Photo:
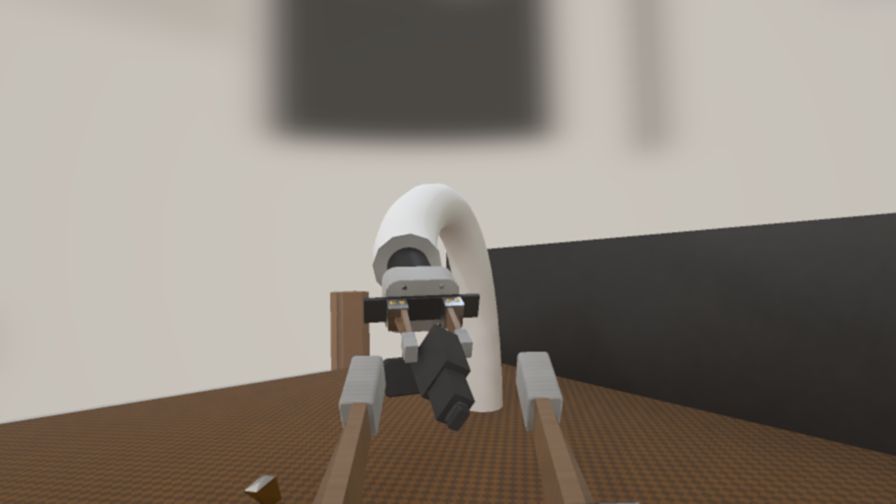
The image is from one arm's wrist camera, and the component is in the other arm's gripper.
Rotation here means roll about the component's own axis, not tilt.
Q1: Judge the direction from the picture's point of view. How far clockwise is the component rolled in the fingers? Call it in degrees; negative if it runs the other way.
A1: 30

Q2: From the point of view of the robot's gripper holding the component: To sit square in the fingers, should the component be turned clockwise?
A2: Yes
